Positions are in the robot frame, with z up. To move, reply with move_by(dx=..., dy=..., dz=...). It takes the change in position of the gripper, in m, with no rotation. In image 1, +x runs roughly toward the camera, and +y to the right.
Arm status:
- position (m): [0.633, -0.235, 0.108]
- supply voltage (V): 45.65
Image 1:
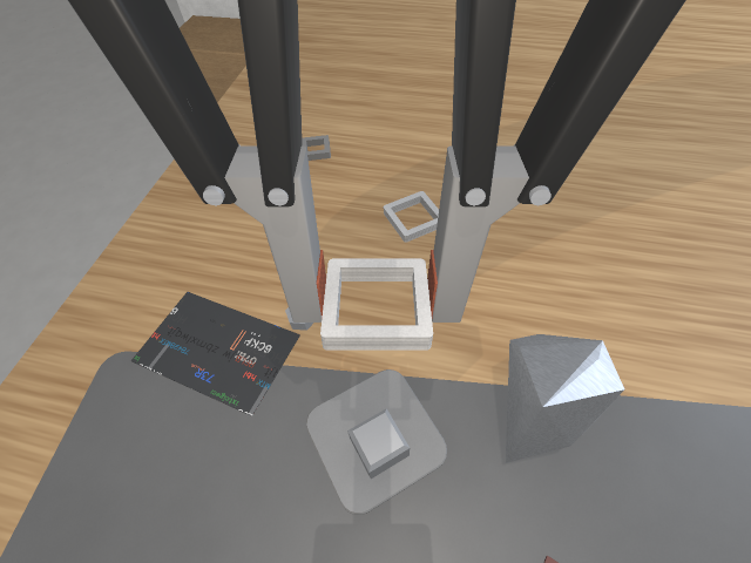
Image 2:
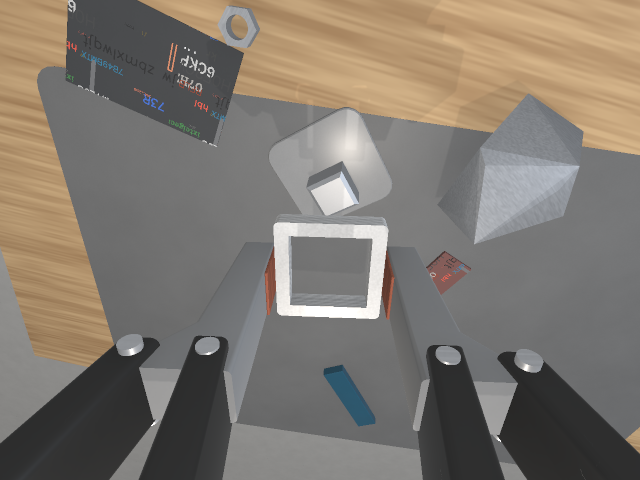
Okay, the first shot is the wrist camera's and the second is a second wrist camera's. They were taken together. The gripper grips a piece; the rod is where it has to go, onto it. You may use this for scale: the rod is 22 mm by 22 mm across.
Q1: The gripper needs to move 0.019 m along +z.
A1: move_by(dx=0.000, dy=0.000, dz=0.019)

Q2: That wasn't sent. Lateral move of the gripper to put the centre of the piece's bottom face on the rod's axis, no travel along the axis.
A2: move_by(dx=0.019, dy=-0.003, dz=0.000)
